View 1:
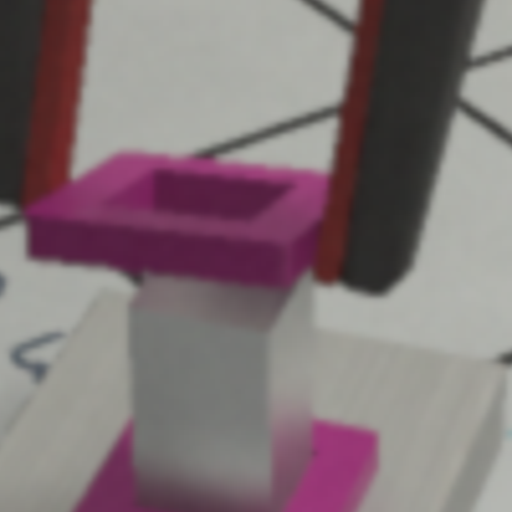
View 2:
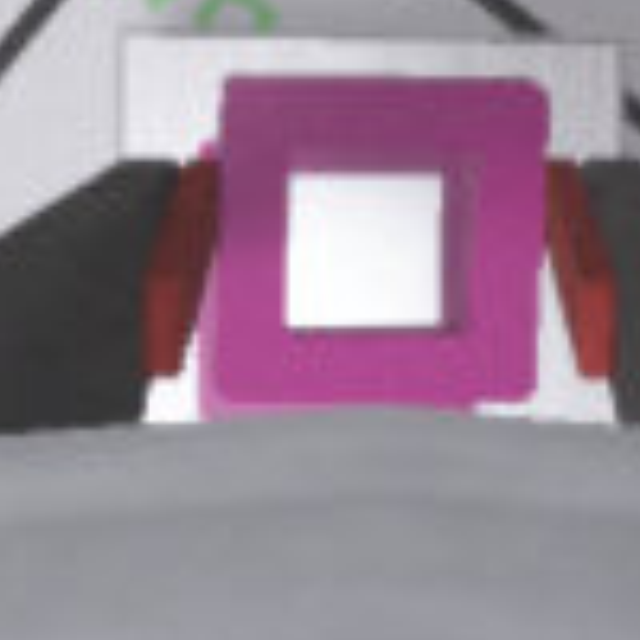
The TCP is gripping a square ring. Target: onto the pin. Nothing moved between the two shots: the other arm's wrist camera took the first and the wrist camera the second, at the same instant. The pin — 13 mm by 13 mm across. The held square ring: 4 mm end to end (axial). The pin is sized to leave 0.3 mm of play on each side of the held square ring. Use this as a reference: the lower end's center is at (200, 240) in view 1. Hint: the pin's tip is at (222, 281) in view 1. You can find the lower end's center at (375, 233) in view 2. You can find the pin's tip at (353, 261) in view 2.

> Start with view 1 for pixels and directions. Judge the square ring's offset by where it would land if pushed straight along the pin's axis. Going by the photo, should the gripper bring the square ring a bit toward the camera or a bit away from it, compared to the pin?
A bit away from the camera, 1.2 mm.

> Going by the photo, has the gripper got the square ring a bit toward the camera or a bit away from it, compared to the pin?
A bit toward the camera, 1.2 mm.

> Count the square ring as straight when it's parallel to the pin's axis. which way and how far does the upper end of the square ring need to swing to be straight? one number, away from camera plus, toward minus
-16°

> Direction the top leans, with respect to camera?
Away from the camera.

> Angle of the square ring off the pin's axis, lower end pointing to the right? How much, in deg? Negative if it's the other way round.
-1

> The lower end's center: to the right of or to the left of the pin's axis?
Left
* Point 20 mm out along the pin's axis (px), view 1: (217, 76)
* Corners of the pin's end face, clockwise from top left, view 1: (176, 231), (314, 256), (269, 334), (126, 306)
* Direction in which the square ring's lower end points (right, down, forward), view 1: [-0.04, 0.90, 0.44]
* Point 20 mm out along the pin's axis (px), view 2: (371, 240)
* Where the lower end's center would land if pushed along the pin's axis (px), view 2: (370, 238)
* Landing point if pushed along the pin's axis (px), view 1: (201, 289)
